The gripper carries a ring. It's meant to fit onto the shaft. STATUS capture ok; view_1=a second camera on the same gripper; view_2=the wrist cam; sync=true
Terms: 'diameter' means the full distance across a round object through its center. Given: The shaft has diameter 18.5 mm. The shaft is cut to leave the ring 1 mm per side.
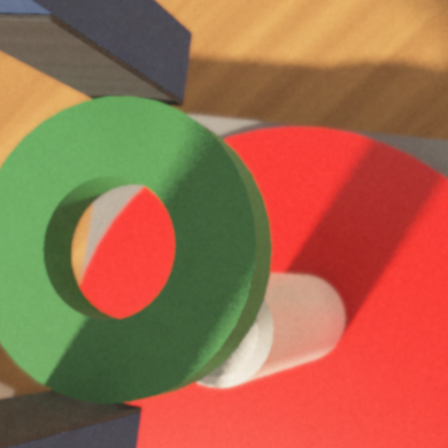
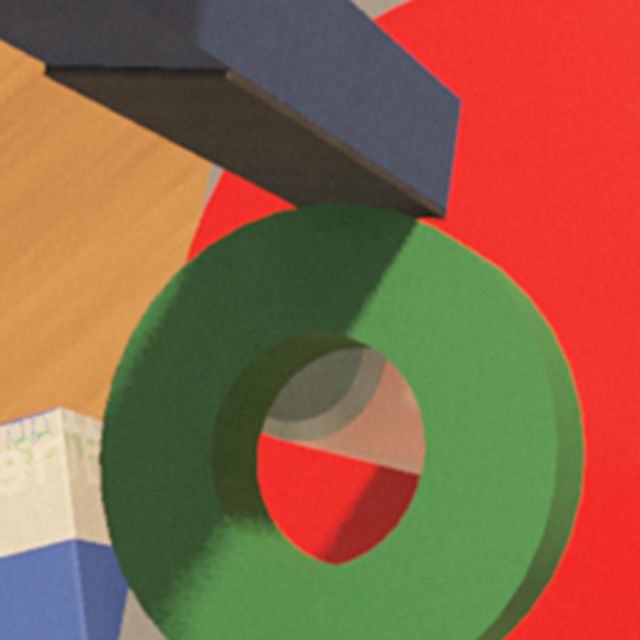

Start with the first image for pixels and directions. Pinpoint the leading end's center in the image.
(132, 251)
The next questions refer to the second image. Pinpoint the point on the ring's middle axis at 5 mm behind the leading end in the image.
(334, 453)
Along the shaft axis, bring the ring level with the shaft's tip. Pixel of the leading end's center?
(386, 464)
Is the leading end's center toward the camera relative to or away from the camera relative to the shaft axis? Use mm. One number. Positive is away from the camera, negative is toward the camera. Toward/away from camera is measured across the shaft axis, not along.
-13.4
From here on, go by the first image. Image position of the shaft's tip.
(212, 328)
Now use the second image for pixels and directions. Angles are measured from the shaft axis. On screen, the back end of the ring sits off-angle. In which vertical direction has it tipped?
Down
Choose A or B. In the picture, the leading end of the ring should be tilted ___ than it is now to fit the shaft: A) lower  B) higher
A
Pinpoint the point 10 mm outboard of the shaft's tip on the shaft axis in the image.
(251, 332)
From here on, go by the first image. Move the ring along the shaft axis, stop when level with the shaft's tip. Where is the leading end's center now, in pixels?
(152, 253)
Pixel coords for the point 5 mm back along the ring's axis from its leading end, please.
(119, 249)
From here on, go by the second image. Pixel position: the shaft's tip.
(295, 349)
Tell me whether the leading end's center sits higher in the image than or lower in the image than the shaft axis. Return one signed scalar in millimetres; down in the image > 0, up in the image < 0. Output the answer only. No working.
8.1
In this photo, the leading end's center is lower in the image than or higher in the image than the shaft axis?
lower
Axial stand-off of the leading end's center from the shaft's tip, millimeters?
7.6 mm
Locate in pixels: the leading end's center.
(356, 457)
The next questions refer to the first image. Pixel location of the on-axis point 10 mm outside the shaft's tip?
(189, 331)
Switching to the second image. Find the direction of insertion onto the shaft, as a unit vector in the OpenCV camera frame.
[0.32, 0.13, 0.94]
